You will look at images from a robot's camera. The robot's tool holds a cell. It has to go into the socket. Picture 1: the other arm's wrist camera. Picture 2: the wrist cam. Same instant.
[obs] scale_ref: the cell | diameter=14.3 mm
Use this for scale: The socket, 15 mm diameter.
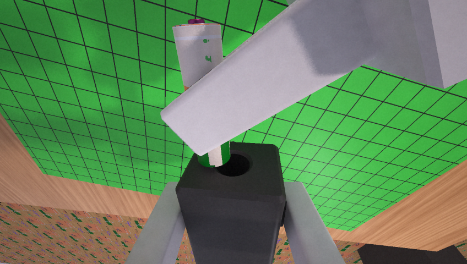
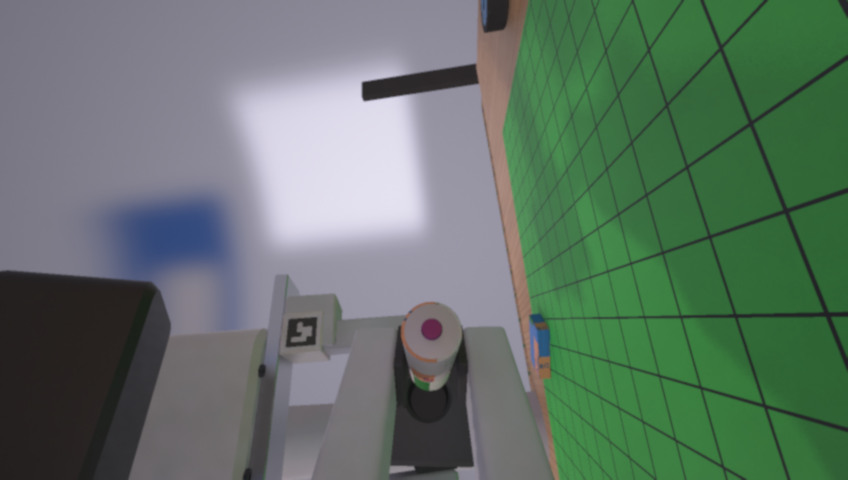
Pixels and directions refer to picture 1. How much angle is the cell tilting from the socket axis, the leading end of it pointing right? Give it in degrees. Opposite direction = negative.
+2
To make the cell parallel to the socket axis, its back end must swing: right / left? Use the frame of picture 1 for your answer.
Right
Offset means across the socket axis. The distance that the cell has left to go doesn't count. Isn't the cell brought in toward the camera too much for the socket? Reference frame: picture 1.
No
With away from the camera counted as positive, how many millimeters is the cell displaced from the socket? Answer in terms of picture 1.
2.4 mm
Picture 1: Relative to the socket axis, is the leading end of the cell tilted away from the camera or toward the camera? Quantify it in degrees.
1° toward
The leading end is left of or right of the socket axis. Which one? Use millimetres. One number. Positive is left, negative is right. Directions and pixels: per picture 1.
+8.0
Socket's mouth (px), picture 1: [232, 161]
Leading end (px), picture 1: [214, 157]
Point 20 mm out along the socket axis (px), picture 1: [231, 121]
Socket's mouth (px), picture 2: [427, 394]
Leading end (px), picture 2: [429, 369]
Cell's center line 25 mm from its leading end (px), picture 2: [430, 354]
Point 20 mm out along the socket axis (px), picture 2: [427, 389]
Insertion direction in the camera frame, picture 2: [0.01, 0.50, 0.86]
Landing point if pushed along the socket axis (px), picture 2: [429, 370]
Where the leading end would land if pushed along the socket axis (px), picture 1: [214, 159]
